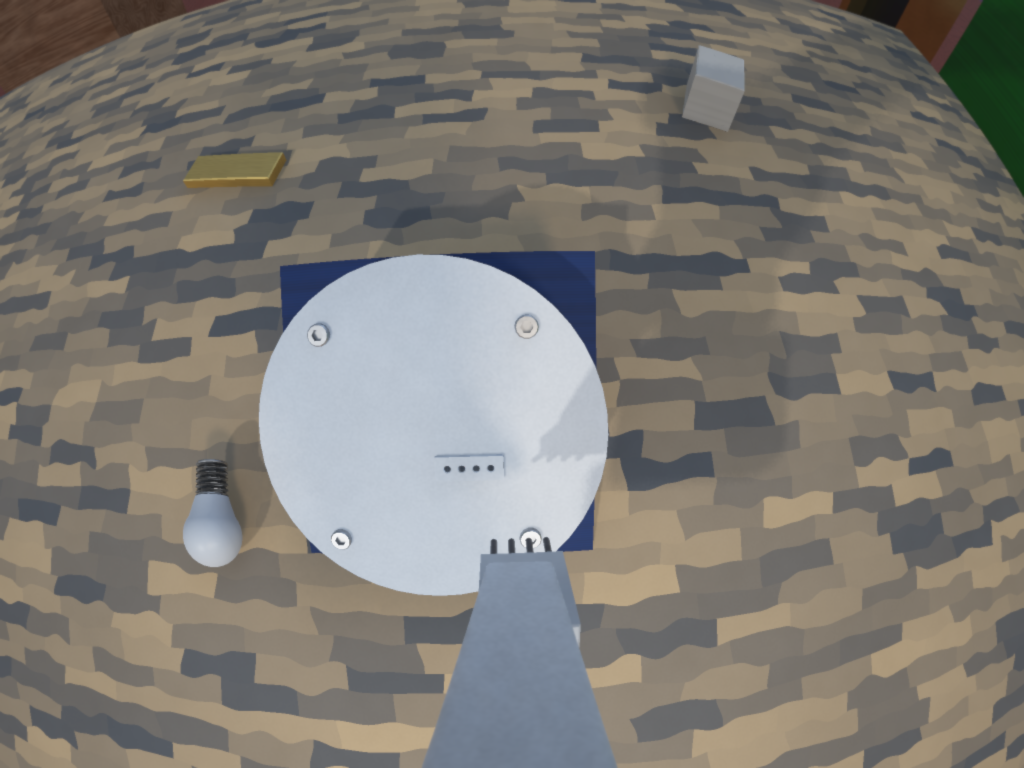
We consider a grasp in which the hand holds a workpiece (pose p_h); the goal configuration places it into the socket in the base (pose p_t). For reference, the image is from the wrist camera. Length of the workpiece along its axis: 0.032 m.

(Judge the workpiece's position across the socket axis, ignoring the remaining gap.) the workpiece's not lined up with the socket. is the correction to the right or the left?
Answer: to the left
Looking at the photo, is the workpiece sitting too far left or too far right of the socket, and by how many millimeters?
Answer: Too far right, 12 mm
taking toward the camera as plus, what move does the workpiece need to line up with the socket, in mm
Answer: +7 mm
